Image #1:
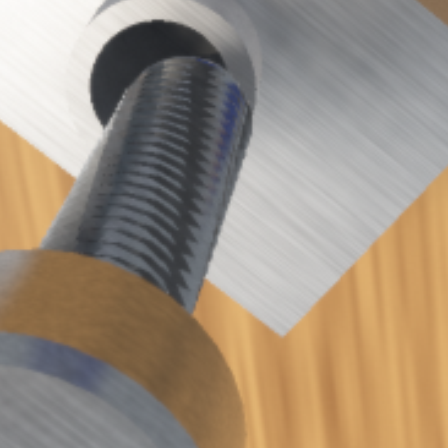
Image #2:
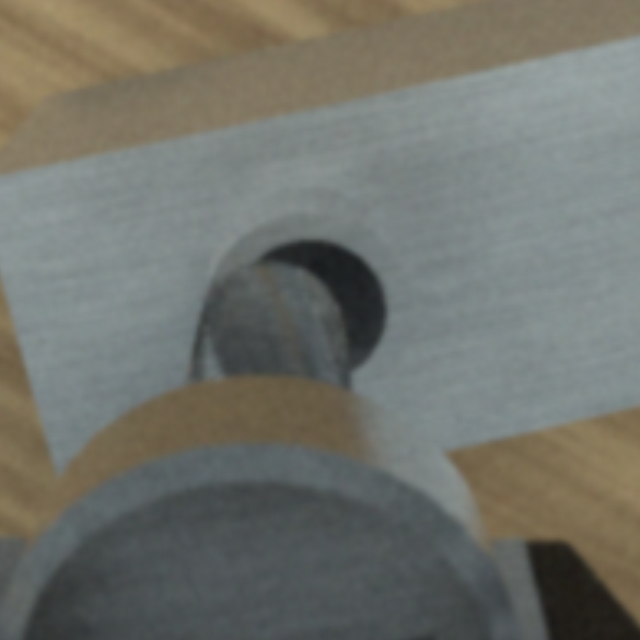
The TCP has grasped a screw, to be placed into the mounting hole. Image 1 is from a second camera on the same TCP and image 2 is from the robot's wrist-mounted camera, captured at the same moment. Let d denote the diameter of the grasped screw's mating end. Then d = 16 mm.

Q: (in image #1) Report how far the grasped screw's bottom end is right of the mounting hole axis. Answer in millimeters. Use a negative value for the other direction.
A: 4.3
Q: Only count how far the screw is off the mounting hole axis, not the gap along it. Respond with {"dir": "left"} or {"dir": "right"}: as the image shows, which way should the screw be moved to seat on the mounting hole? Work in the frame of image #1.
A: {"dir": "left"}
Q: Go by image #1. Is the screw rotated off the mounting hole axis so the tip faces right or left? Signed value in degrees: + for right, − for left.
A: 2
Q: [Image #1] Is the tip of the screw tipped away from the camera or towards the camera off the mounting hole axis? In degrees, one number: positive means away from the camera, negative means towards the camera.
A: -4
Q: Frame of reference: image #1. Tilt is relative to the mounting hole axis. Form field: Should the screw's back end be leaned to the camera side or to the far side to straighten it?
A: The back end should be leaned 4° to the camera side.
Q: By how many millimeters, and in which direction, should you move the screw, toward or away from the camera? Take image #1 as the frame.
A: 1.3 mm toward the camera
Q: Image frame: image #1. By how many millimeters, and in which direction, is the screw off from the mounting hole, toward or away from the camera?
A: 1.3 mm away from the camera
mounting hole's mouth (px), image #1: (159, 90)
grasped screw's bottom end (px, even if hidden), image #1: (187, 116)
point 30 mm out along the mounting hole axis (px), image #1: (123, 174)
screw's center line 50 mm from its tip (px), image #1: (101, 315)
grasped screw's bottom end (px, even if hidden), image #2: (270, 327)
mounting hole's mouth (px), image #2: (309, 313)
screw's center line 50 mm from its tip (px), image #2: (264, 495)
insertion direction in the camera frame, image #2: [0.00, -0.14, 0.99]
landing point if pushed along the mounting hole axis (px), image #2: (270, 322)
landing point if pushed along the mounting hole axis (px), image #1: (189, 112)
